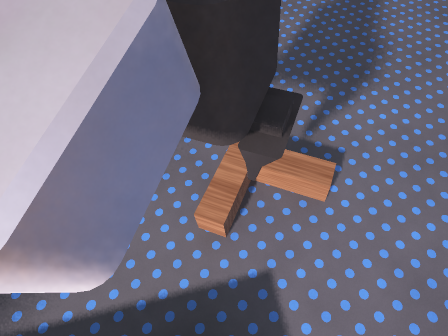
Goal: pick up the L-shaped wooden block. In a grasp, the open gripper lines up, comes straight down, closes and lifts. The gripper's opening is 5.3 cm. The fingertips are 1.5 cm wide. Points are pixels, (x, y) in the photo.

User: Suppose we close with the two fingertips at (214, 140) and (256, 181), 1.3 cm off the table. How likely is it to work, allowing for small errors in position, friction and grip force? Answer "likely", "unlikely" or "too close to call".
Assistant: too close to call
